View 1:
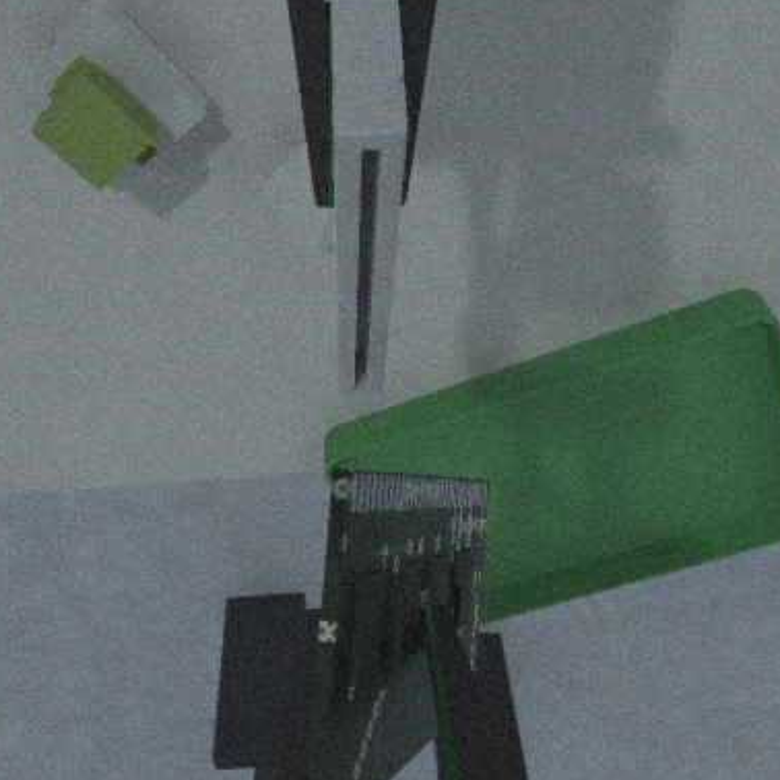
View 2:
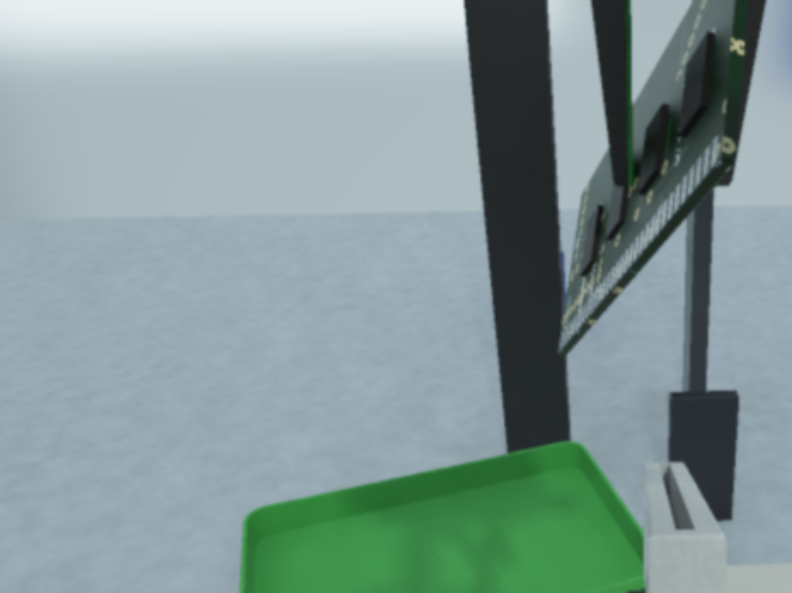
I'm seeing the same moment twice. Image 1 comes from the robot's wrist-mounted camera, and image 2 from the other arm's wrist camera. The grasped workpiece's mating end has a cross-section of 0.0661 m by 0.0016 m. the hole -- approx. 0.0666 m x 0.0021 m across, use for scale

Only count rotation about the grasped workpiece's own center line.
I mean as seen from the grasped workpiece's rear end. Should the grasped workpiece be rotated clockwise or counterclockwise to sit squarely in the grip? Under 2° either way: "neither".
clockwise
